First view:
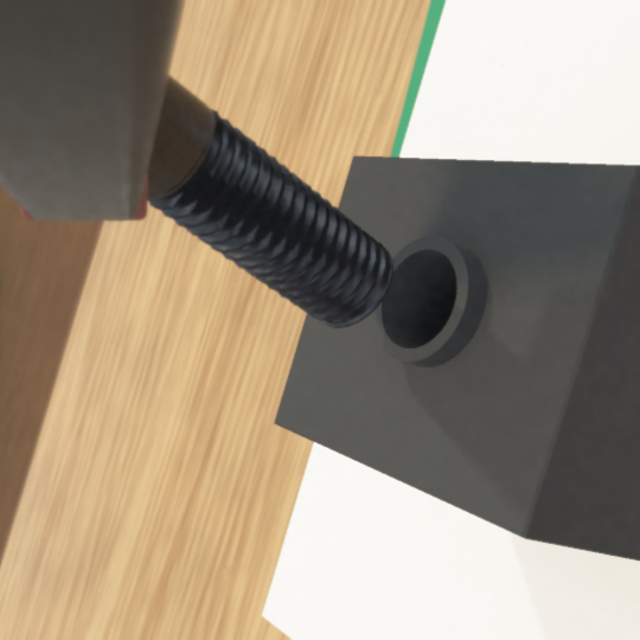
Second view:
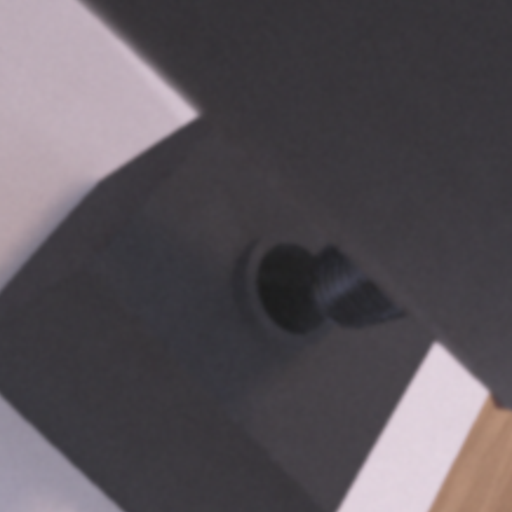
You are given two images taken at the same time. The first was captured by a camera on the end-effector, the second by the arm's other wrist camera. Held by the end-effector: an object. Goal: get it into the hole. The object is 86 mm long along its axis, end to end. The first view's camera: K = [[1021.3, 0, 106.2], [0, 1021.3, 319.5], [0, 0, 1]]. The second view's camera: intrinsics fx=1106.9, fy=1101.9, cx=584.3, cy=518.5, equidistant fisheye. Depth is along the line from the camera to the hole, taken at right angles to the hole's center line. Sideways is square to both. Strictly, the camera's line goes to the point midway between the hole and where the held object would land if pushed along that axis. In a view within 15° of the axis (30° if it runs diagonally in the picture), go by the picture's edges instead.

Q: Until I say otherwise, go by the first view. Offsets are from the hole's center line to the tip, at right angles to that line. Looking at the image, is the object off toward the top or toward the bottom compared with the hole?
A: It's off toward the bottom of the image.

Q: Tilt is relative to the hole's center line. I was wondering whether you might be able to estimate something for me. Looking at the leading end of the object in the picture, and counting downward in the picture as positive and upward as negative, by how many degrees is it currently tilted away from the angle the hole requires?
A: +14.1°

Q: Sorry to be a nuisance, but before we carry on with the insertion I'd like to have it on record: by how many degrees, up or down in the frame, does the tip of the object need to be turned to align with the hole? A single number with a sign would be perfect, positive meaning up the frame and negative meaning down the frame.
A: +14.1°

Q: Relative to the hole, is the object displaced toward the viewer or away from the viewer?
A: Away from the viewer

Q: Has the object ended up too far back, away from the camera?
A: Yes

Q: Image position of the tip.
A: (353, 285)

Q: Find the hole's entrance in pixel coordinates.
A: (417, 298)

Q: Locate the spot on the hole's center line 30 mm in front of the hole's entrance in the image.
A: (268, 250)

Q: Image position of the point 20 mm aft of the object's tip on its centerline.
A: (272, 225)

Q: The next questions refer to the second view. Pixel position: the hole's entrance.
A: (294, 288)

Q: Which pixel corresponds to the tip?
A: (348, 284)

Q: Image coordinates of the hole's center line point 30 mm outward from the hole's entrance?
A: (416, 242)

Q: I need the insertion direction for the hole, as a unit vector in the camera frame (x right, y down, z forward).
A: [-0.80, 0.09, 0.59]

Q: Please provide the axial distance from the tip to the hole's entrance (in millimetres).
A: 10

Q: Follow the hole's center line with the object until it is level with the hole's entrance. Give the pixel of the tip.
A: (308, 298)

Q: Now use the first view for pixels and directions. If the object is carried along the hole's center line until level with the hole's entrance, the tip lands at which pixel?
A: (402, 301)
